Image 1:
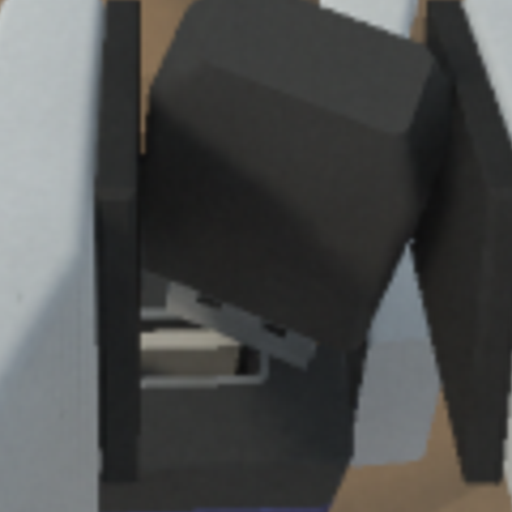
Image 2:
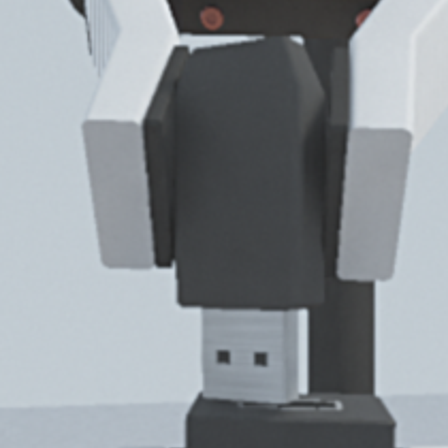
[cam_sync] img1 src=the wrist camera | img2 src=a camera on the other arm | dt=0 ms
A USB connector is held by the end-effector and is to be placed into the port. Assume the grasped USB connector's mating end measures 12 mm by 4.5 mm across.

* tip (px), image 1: [244, 315]
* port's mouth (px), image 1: [180, 347]
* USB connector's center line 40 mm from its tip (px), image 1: [309, 81]
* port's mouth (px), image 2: [289, 404]
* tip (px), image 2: [250, 399]
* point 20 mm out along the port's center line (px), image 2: [294, 251]
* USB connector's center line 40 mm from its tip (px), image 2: [247, 77]
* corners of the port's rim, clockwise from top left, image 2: [243, 399], [335, 402], [337, 408], [242, 406]
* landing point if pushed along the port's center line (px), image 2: [249, 406]
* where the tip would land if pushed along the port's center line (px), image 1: [244, 319]
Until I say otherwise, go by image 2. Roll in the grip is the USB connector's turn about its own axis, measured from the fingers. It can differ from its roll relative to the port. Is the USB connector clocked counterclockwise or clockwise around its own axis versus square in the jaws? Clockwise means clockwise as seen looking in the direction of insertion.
clockwise
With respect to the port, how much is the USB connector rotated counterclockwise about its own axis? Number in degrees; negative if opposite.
-24.7
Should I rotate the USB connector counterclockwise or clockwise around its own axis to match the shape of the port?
counterclockwise
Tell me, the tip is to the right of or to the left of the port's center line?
left
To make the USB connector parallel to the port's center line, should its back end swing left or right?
right
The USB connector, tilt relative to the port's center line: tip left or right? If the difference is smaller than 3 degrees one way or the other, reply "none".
none
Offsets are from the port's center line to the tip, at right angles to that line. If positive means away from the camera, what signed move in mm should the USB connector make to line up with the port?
+2.0 mm
